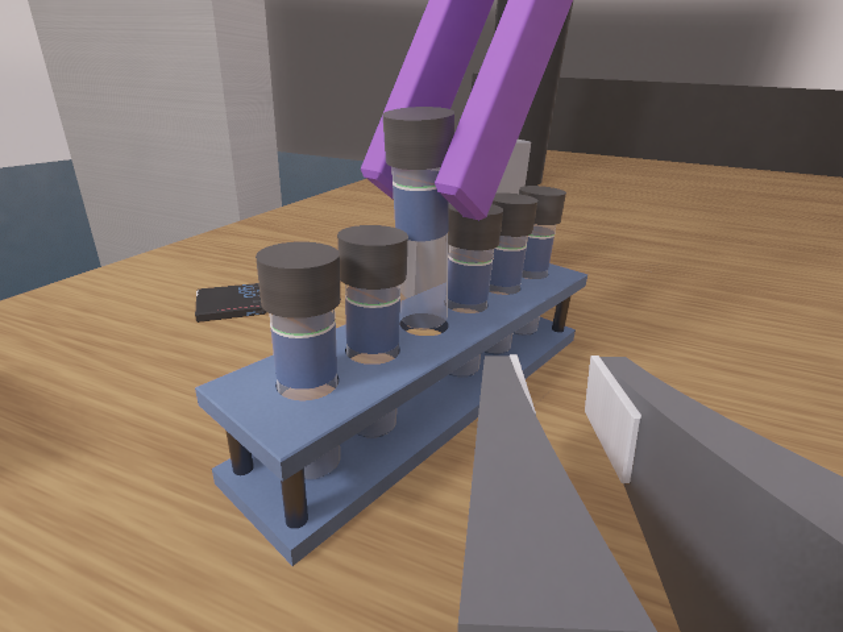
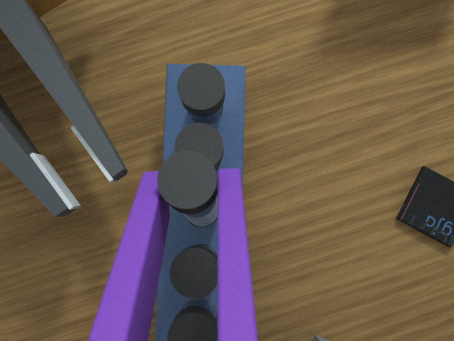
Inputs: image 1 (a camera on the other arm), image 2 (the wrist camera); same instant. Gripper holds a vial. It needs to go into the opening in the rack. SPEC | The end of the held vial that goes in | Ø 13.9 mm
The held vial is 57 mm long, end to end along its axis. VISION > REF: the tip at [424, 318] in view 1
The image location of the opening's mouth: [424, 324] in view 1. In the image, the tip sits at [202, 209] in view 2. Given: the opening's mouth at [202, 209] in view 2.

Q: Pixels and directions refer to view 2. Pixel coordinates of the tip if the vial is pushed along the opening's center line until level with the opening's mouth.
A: [202, 209]

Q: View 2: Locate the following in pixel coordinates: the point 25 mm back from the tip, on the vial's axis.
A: [196, 198]

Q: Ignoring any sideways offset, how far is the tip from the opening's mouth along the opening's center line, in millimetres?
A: 2.0 mm

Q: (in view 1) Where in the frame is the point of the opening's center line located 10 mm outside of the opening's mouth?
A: [426, 293]

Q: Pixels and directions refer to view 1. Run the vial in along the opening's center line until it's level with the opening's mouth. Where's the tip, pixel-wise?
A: [424, 324]

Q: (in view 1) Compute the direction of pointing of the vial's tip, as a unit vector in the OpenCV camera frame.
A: [0.03, 0.84, 0.55]

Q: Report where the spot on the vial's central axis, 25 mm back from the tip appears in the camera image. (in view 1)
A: [422, 240]

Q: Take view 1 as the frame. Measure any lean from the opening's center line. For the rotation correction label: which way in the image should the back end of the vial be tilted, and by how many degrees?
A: Right, 4.1°

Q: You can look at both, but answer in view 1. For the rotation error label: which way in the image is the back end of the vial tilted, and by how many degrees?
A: Left, 4.1°

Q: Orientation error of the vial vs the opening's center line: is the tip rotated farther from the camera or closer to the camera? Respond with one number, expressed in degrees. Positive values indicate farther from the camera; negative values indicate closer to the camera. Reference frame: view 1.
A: +6.9

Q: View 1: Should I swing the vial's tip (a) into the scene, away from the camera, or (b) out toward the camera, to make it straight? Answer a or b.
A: b

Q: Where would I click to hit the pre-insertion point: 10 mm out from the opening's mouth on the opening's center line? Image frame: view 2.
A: [200, 209]

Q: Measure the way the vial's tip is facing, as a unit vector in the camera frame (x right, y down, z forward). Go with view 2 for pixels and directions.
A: [0.02, 0.23, 0.97]
